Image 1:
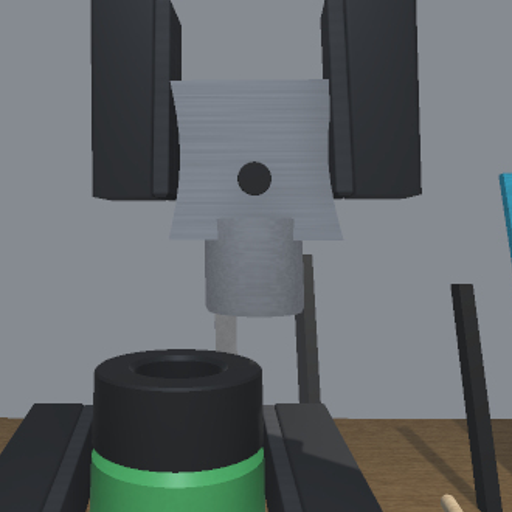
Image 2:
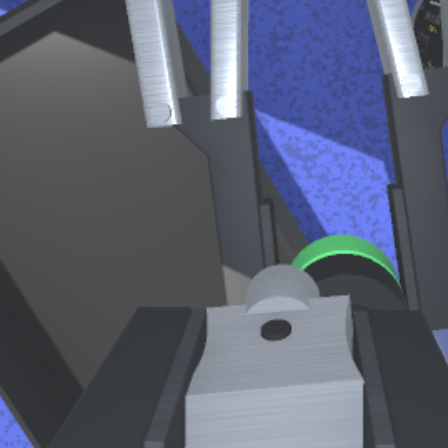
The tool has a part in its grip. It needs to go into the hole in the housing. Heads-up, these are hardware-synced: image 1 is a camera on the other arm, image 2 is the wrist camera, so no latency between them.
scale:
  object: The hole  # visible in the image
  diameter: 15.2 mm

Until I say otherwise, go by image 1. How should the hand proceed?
Shift the part 12 mm to the left and 15 mm further from the camera. Then push it straight in.
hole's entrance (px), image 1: x=178, y=365
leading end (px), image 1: x=254, y=310
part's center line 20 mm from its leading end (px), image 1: x=251, y=172
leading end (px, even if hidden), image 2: x=282, y=300
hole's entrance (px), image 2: x=348, y=343
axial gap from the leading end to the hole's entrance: 11 mm
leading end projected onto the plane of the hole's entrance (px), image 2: x=284, y=274
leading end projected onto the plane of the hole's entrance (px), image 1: x=256, y=391
